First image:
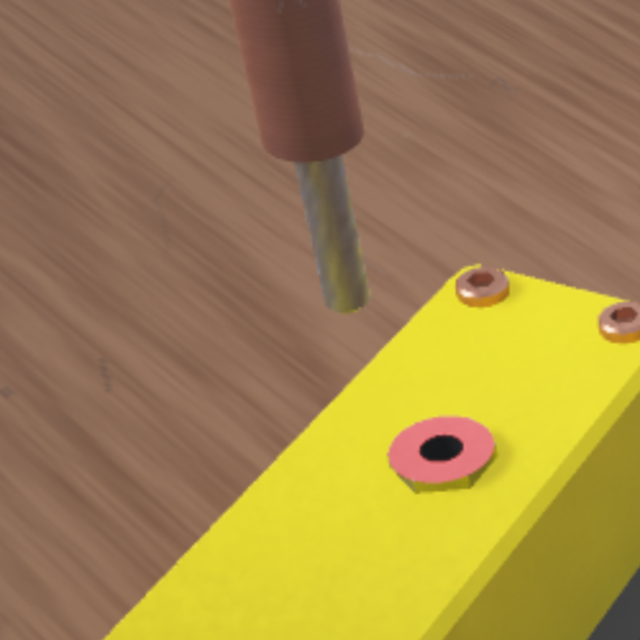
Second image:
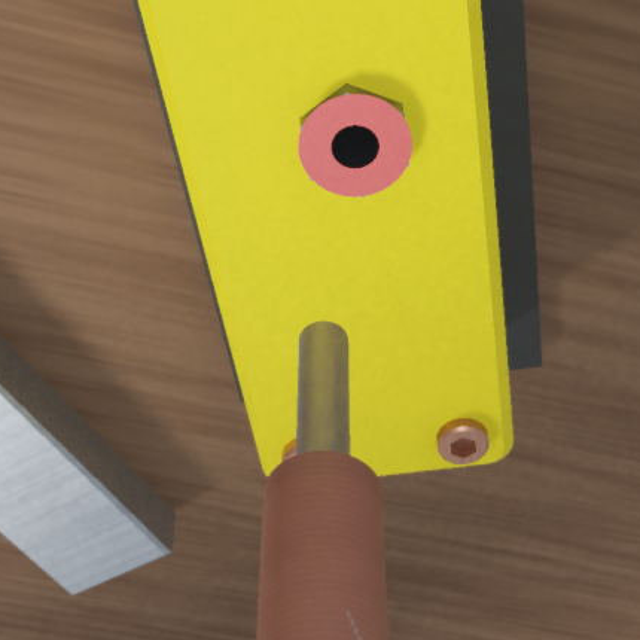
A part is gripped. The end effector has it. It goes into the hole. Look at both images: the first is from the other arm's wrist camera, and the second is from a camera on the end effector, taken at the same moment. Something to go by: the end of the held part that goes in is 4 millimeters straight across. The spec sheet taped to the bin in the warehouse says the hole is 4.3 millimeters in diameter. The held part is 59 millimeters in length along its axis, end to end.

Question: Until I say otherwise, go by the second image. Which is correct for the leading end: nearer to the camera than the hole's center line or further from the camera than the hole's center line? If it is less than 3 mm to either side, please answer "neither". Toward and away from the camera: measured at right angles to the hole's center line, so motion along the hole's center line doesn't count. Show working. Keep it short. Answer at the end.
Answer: The second image: leading end at [323, 336], hole at [355, 146]
The first image: leading end at [348, 304], hole at [441, 448]
Let g be the gap along the axis, d the offset away from the second image's camera, and s the offset to the right in the second image
s ≈ -2.8 mm
In the second image it looks 14.5 mm out along the axis: 0.51 g + 0.86 d + 0.02 s = 14.5
In the first image it looks 14.4 mm out along the axis: 0.77 g - 0.45 d - 0.45 s = 14.4
Solving: g = 20.0 mm, d = 5.1 mm
Answer: further
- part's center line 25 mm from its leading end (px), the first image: [298, 64]
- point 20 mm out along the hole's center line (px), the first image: [410, 283]
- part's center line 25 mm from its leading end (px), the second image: [322, 567]
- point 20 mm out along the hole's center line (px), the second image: [358, 282]
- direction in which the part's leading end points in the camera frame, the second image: [0.00, -0.73, 0.69]
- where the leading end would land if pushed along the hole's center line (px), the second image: [324, 198]
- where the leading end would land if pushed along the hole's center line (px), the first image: [383, 469]
